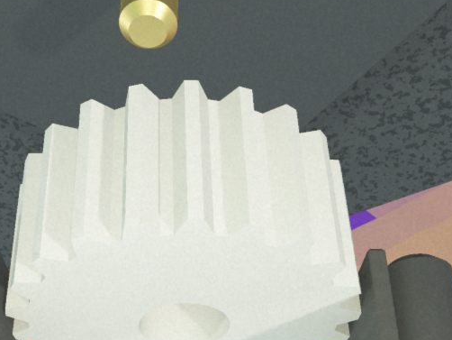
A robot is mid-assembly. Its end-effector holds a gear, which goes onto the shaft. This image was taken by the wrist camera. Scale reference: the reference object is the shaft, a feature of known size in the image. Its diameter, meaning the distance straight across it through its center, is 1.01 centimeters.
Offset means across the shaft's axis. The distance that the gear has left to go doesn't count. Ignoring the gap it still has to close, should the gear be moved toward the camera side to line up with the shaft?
Yes
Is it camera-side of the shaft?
No.
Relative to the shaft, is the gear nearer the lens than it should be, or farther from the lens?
Farther
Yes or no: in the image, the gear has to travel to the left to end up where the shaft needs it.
Yes
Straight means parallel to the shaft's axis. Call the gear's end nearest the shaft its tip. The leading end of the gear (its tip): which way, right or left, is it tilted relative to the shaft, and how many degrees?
Left, 2°
